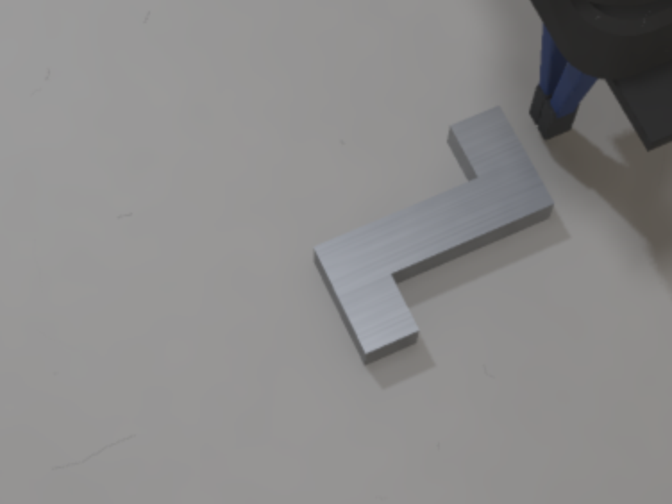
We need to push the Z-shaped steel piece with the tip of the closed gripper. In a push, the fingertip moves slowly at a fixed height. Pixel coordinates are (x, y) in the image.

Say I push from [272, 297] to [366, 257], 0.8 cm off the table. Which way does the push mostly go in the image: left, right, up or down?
right

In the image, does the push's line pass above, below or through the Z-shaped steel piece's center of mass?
Through it

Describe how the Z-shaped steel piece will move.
It slides along with almost no turn.
